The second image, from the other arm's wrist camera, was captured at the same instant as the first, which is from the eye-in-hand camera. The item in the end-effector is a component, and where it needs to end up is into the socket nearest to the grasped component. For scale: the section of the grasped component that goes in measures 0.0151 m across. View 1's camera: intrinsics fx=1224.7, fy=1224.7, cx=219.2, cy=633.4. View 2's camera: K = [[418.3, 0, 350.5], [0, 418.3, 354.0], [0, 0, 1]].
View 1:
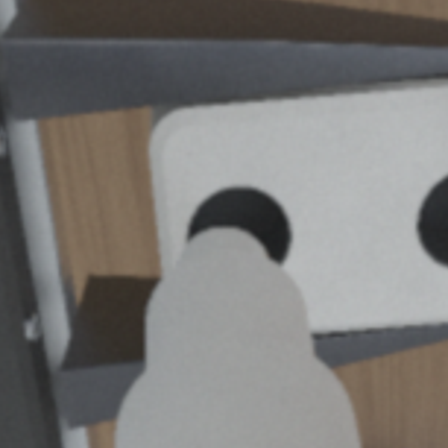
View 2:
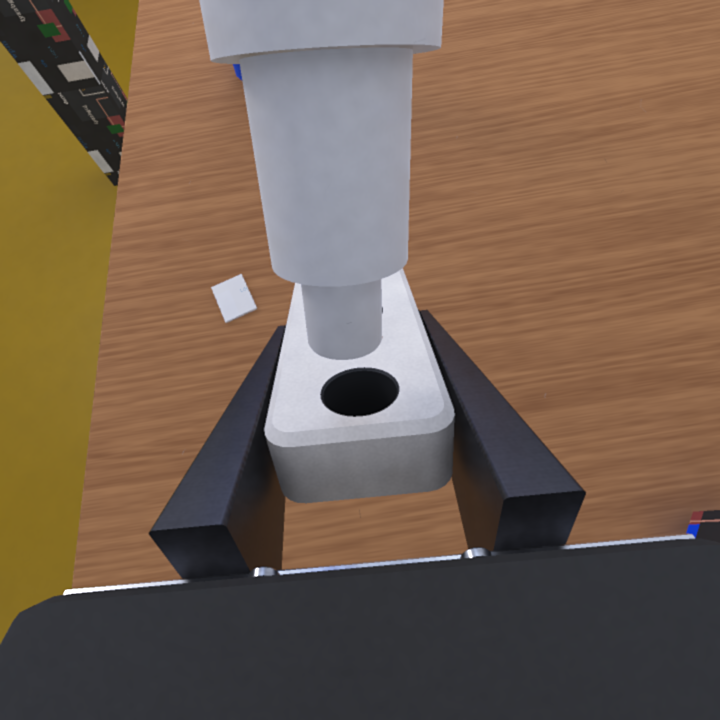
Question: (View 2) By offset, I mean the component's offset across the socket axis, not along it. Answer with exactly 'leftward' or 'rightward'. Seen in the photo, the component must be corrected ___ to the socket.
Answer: rightward

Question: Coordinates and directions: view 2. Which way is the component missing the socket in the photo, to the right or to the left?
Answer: It's missing it to the left.

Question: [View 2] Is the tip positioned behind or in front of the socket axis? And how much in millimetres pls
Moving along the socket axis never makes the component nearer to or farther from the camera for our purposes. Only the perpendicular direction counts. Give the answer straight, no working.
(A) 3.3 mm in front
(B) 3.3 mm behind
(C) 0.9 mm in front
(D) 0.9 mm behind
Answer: A

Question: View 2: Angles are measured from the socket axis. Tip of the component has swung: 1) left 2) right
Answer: 1

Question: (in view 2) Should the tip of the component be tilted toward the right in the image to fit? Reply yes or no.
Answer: yes
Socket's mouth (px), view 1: [239, 238]
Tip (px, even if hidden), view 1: [222, 269]
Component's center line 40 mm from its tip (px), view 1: [233, 408]
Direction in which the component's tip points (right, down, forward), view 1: [-0.04, -0.70, 0.72]
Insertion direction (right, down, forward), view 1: [-0.03, -0.65, 0.76]
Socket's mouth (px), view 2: [359, 390]
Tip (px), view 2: [345, 340]
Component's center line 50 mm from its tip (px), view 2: [324, 33]
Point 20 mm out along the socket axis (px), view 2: [350, 313]
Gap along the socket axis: 15.6 mm
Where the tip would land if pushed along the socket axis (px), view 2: [353, 399]
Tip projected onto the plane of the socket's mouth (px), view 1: [219, 231]
